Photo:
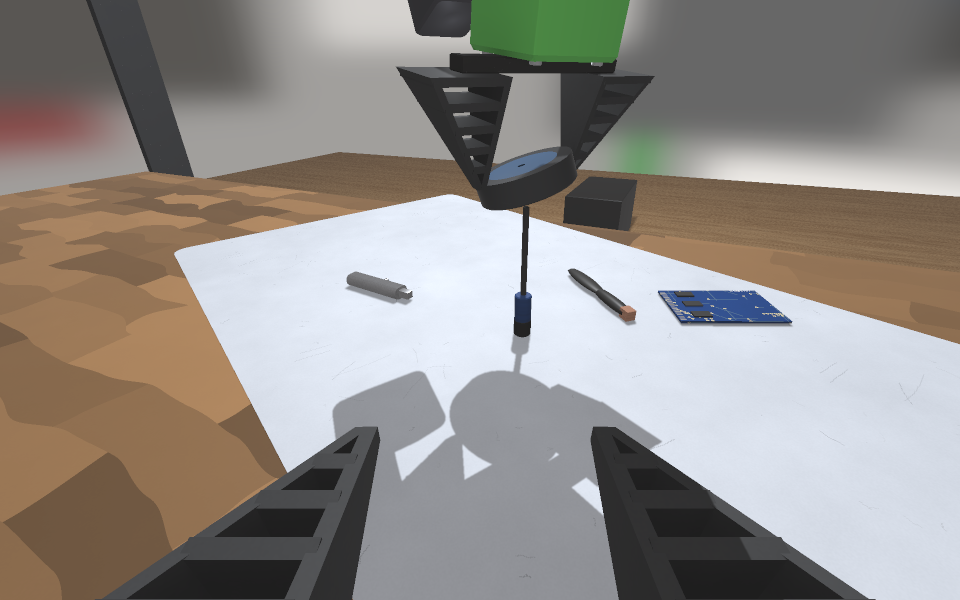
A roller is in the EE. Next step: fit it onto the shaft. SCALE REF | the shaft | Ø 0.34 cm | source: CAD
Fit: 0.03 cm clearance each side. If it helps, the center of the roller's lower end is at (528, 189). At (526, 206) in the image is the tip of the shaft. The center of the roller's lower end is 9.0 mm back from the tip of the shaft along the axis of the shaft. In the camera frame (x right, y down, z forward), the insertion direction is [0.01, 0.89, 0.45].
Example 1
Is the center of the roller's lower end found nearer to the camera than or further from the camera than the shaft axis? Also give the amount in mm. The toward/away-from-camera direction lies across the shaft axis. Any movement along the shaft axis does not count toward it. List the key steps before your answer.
Bottom at (528, 189), shaft at (526, 206)
Gap along the axis ≈ 9.0 mm
Pushed straight on, it lands at (528, 207)
Its miss has a component of 0.5 px nearer to the camera
Scale that way ≈ 0.51 px/mm
Offset = 0.5 / 0.51 = 1.0 mm
Answer: 1.0 mm nearer

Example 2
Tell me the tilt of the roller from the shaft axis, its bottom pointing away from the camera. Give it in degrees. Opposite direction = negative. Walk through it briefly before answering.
If it were straight, the roller would be seen about 77° from end-on
It's seen about 75° from end-on
Its tail end leans 77 - 75 = 2° nearer to the camera, so its bottom points further from the camera
Answer: 2

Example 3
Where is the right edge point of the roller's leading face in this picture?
(577, 174)

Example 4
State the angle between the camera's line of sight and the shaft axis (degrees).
75
